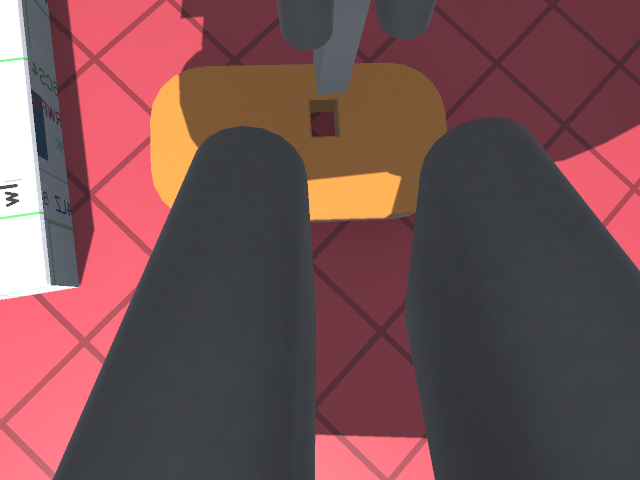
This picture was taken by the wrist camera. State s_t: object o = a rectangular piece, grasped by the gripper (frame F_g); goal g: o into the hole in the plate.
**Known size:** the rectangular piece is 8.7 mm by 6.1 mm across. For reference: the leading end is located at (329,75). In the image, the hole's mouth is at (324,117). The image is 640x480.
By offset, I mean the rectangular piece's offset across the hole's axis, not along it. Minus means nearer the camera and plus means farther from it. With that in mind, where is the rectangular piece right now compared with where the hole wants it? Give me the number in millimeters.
+4.0 mm
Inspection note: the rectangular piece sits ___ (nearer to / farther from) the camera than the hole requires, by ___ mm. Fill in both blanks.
Farther from, 4.0 mm
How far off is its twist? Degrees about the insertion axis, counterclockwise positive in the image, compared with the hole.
+4
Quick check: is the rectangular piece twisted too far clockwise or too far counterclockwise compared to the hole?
counterclockwise
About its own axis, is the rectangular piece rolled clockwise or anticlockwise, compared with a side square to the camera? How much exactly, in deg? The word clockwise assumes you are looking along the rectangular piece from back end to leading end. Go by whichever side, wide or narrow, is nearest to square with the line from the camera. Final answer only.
anticlockwise, 17 deg
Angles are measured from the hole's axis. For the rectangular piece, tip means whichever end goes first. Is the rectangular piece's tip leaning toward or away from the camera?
It's leaning toward the camera.
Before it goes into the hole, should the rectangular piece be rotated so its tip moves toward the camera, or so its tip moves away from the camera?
It should be rotated so its tip moves away from the camera.
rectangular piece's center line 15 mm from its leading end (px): (337,32)
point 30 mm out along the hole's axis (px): (338,50)
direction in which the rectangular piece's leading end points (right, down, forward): [-0.07, 0.17, 0.98]
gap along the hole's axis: 13.0 mm
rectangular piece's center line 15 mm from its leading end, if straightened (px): (337,35)
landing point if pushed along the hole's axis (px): (324,101)
